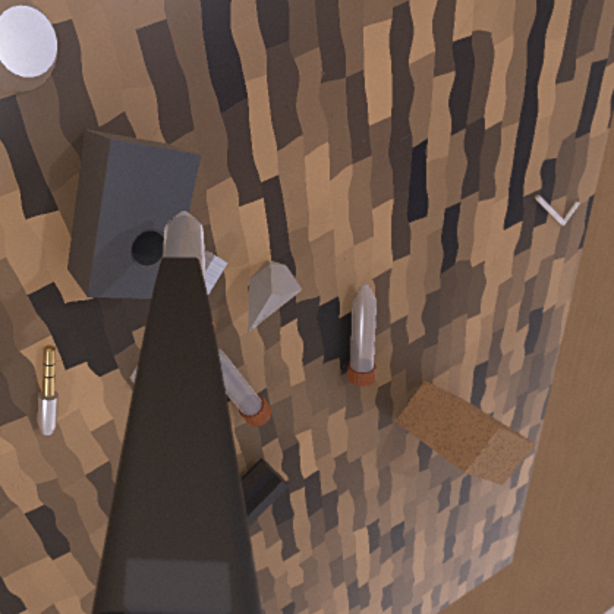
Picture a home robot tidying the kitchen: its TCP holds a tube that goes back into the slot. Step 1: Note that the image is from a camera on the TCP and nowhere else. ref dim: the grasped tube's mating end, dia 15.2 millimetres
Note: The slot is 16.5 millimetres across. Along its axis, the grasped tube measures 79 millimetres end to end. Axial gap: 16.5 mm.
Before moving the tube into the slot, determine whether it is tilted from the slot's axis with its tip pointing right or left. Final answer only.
Right
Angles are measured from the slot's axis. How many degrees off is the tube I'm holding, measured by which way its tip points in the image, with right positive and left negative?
24°
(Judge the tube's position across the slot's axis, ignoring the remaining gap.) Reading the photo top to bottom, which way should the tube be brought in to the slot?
Toward the bottom
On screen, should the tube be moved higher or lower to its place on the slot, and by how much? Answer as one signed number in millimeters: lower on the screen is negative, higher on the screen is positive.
-19.1 mm
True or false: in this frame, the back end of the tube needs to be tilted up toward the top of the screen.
True
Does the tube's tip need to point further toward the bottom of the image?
Yes
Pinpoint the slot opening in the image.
(150, 249)
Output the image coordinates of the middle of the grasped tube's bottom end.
(183, 214)
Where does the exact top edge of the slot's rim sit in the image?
(150, 231)
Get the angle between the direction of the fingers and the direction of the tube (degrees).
0
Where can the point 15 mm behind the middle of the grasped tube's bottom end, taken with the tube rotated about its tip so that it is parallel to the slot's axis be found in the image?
(200, 224)
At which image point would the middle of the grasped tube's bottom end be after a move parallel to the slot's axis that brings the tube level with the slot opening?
(167, 205)
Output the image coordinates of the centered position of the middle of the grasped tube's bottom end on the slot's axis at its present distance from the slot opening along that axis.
(164, 261)
